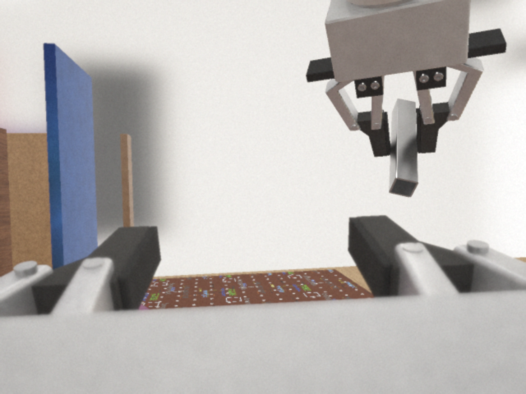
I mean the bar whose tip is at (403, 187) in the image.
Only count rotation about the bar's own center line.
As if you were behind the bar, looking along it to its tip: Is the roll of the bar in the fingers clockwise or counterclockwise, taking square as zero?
Counterclockwise

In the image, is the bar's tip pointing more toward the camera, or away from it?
Toward
